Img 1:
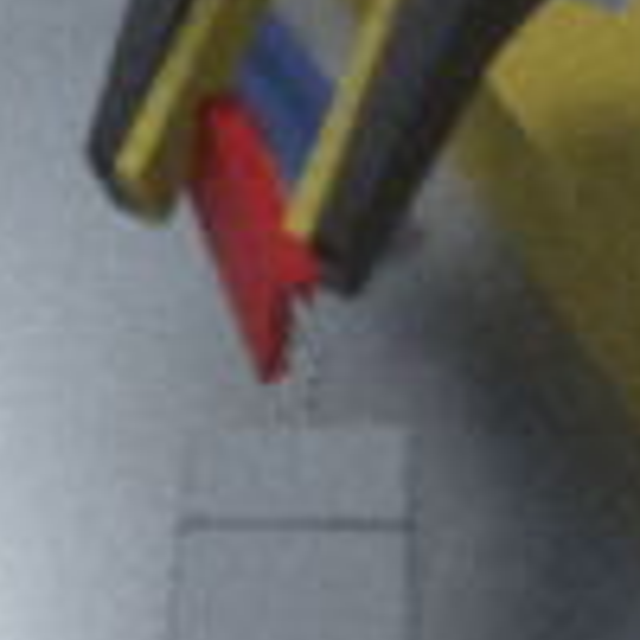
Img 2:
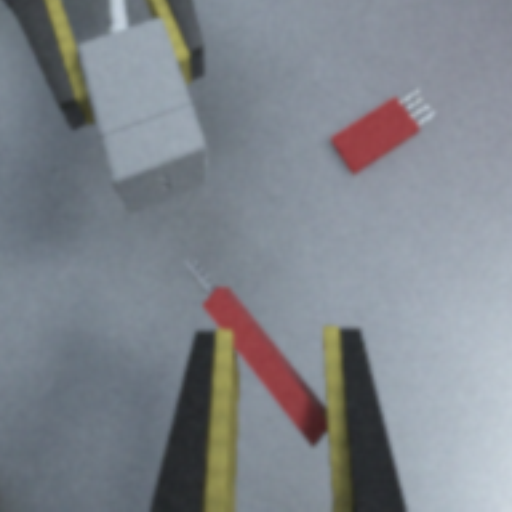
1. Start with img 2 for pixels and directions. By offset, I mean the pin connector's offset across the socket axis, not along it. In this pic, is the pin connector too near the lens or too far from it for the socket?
Too far

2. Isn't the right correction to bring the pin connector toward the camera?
Yes

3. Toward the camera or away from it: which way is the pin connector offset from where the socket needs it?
Away

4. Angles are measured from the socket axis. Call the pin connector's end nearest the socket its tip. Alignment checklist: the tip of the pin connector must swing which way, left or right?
right

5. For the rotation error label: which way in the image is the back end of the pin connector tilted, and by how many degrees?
Right, 22°

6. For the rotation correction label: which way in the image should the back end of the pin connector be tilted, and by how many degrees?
Left, 22°
